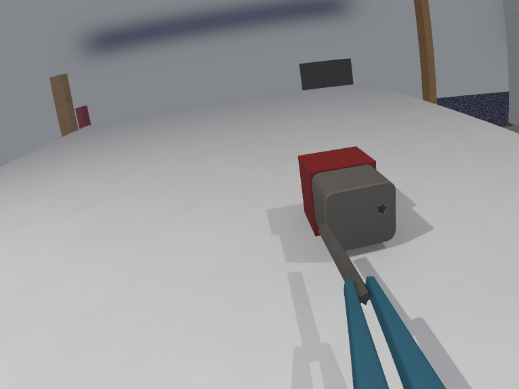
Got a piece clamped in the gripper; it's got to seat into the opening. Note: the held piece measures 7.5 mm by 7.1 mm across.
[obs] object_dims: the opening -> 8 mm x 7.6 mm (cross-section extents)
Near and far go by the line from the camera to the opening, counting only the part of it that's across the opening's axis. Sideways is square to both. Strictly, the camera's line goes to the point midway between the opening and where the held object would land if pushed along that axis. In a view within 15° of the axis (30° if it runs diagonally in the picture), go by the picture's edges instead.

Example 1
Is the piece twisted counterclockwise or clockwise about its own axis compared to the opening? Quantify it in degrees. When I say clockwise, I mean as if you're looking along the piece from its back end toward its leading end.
7° clockwise

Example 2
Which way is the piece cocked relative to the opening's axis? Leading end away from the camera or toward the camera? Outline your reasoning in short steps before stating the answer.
If it were straight, the piece would be seen about 31° from end-on
It's seen about 29° from end-on
Its back end leans 31 - 29 = 2° toward the camera, so its leading end points away from the camera
=> away

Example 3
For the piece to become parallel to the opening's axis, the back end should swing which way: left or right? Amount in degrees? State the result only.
1° left

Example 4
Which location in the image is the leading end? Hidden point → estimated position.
(323, 227)

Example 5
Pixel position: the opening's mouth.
(382, 209)

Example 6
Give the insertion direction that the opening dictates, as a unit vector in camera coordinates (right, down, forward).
[-0.11, -0.26, 0.96]

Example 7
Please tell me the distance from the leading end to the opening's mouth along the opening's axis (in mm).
9.4

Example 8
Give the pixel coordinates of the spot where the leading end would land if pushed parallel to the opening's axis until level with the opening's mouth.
(319, 220)

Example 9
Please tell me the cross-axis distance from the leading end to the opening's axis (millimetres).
41.3
